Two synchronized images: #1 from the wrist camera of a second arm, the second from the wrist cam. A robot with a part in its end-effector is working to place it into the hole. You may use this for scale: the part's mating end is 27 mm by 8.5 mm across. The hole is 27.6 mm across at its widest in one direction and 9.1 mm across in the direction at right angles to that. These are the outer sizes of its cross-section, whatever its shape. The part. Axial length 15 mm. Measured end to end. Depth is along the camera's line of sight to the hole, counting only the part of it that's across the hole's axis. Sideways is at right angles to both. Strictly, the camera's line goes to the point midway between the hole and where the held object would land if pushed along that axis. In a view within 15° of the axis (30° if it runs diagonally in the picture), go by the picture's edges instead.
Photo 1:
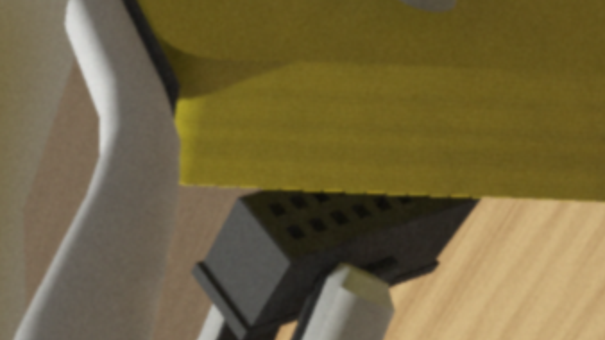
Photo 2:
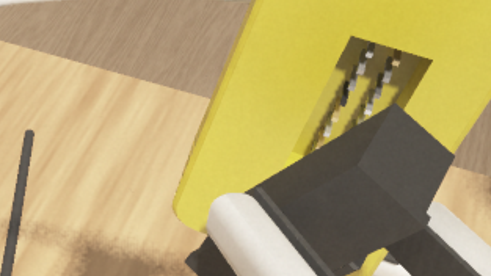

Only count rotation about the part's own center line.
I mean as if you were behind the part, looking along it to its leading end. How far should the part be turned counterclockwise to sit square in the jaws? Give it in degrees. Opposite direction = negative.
25

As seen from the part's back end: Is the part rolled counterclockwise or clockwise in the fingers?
clockwise
